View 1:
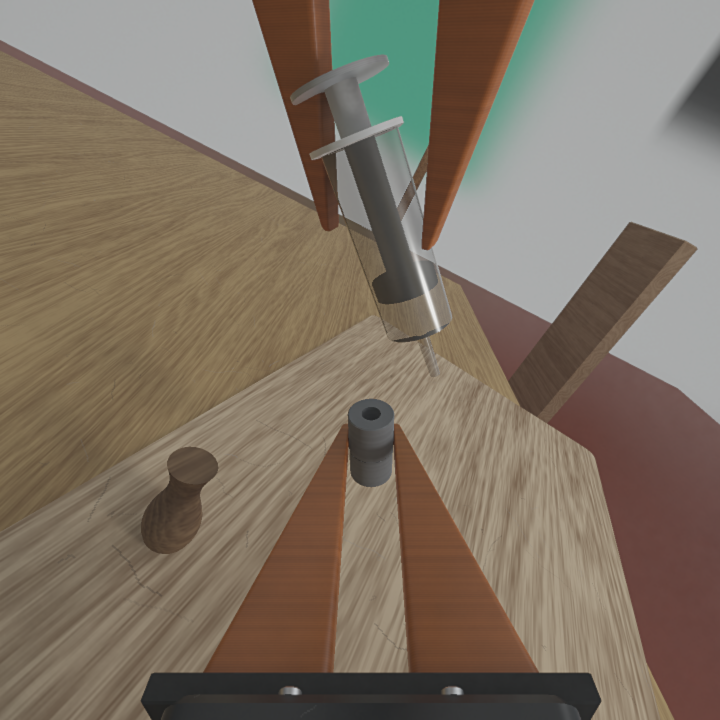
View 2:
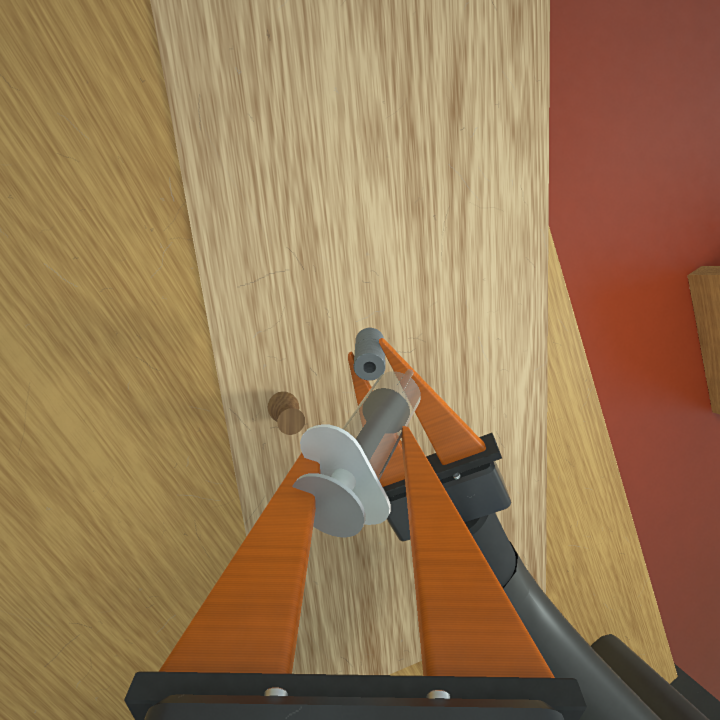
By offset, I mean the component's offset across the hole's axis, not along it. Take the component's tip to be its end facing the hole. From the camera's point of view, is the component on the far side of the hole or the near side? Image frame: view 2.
The near side

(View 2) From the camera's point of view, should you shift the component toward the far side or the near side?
The far side

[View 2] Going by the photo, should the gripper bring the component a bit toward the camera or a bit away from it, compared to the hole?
A bit away from the camera, 7.9 mm.

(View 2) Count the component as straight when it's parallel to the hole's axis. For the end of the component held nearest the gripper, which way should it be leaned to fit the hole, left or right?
right

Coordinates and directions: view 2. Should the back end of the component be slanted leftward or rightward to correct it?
It should be slanted rightward.

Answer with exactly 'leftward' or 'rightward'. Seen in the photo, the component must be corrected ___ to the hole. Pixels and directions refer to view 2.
leftward

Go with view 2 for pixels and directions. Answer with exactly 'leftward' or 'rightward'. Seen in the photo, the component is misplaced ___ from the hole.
rightward
